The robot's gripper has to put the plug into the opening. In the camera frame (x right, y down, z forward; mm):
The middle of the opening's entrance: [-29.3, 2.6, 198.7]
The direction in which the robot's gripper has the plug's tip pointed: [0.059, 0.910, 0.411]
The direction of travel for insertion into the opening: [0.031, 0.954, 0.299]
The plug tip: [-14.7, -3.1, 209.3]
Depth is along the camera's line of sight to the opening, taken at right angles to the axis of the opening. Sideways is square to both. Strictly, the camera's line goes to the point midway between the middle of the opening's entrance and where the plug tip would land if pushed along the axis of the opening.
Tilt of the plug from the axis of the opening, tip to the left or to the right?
right
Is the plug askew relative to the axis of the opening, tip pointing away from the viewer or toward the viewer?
away
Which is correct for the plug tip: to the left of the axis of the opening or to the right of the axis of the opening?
right
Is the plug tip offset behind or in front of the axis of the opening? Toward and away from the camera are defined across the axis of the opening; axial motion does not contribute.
behind
